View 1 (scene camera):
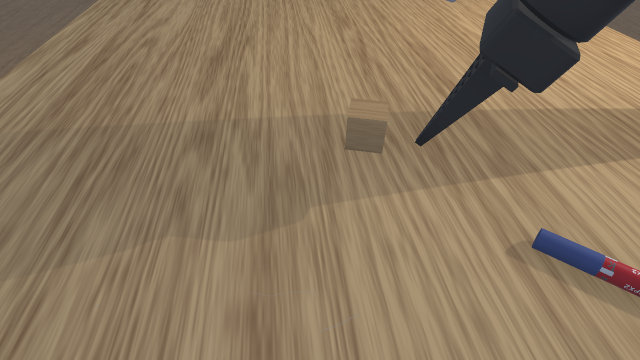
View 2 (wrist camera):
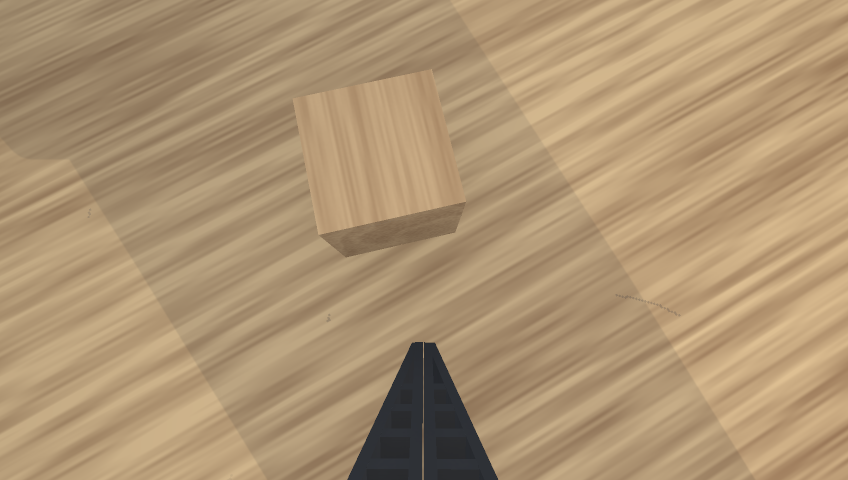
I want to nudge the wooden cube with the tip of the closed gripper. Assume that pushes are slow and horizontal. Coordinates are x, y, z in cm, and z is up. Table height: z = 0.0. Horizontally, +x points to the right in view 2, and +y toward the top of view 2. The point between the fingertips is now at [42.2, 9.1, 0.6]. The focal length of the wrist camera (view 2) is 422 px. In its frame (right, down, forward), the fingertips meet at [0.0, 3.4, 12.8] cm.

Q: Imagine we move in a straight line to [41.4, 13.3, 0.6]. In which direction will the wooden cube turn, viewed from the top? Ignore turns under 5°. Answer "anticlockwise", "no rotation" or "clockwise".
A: no rotation

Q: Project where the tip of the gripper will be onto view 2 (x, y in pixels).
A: [395, 218]

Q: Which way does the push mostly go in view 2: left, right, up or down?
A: up
